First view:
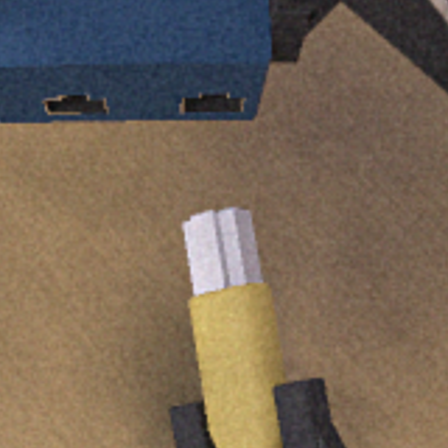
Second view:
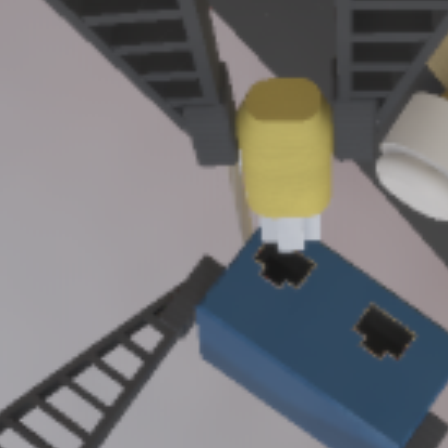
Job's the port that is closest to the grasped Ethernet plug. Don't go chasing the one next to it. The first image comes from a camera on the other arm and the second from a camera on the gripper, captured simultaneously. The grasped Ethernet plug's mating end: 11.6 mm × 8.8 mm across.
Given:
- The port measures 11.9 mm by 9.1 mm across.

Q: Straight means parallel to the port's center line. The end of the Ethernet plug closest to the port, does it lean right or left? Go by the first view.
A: It leans left.

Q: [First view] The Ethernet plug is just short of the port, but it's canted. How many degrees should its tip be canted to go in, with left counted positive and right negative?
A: -8.1°

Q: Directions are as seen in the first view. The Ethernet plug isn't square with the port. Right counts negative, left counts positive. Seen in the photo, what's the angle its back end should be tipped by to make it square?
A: 8.1°

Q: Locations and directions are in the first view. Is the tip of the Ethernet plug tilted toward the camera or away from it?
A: toward

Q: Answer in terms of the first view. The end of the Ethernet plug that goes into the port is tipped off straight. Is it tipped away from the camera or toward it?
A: toward
